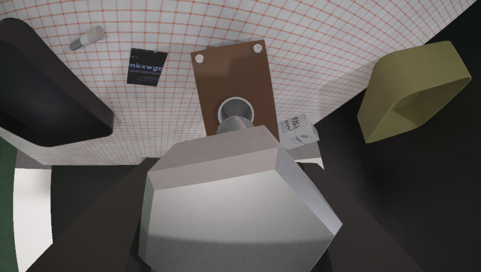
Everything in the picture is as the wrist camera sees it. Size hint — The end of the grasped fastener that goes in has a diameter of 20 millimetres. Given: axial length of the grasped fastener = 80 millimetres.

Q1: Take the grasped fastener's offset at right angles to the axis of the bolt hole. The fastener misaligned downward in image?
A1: Yes
